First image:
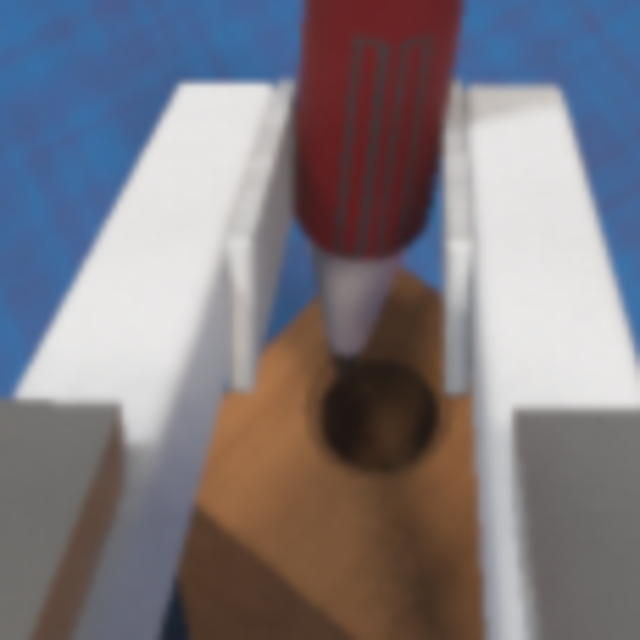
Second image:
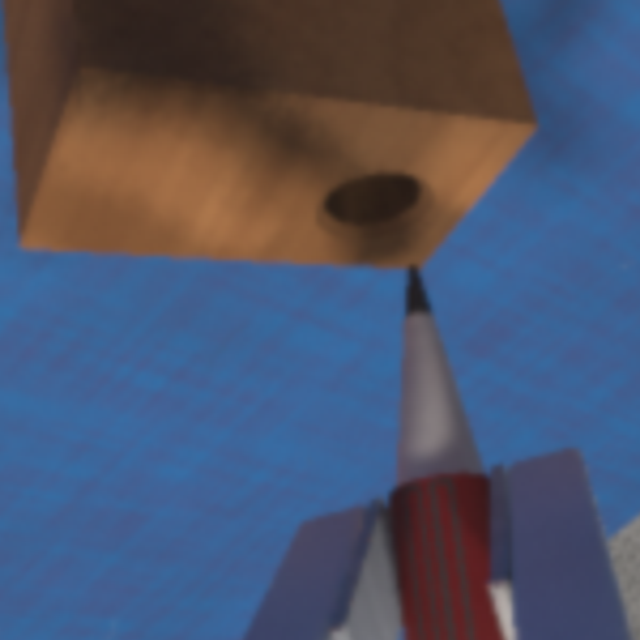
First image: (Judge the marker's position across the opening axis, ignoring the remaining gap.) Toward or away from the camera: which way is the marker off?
Toward the camera
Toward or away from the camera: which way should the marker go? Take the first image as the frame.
Away from the camera
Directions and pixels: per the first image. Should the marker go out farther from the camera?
Yes
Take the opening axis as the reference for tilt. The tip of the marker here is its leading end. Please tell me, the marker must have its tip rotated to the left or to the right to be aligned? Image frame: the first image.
To the right.
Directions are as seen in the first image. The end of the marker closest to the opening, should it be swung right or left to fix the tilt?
It should be swung right.
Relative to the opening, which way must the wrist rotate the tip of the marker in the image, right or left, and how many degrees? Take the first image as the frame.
Right, 5 degrees
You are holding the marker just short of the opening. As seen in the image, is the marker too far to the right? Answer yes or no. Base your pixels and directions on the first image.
No
